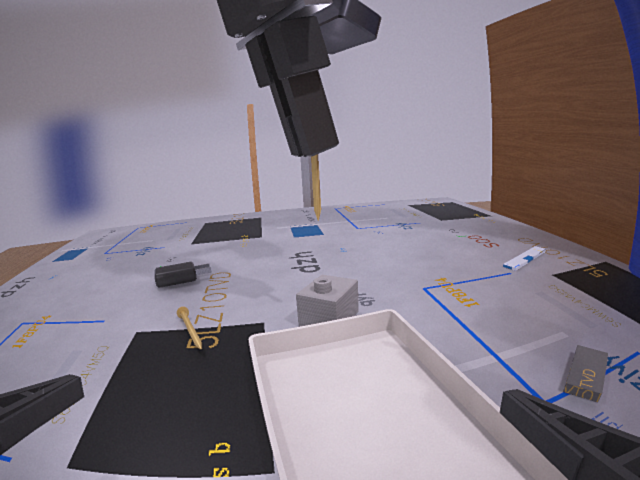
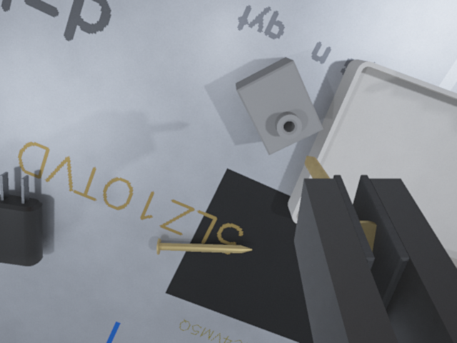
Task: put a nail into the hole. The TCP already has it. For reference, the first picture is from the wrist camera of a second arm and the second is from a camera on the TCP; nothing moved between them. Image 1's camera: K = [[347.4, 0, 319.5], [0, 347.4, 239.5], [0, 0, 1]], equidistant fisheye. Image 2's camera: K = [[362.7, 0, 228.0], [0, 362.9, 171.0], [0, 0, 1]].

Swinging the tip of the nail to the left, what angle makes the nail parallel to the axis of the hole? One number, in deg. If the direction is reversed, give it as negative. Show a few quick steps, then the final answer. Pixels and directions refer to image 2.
Tip at (307, 156)
20 mm back along its center line: (319, 174)
If it were straight, that would be at (319, 174)
The difference has a component of 0.0 px to the left
At about 2.91 px/mm, that's 0.0 / 2.91 = 0.0 mm
Its back end leans asin(0.0 / 20) = 0° that way
Answer: 0
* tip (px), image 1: (318, 220)
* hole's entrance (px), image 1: (322, 280)
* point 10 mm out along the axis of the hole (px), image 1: (321, 267)
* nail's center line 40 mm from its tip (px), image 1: (314, 161)
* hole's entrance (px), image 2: (289, 127)
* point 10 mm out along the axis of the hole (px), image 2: (292, 132)
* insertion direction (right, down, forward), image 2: [0.00, -0.36, 0.93]
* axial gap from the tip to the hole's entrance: 44.2 mm
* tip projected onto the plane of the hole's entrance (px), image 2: (289, 128)
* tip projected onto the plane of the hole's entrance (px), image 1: (321, 280)
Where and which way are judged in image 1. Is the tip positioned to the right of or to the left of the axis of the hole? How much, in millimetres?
left, 0.7 mm
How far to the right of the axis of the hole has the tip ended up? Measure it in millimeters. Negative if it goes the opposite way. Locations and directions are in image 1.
-0.7
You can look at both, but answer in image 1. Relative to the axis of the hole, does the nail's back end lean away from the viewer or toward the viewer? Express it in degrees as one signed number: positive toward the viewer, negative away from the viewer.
0
